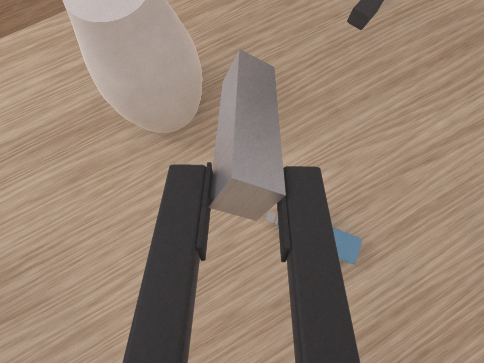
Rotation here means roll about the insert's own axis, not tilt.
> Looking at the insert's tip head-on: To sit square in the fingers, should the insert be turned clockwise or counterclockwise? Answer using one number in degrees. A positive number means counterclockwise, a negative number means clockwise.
-26.7
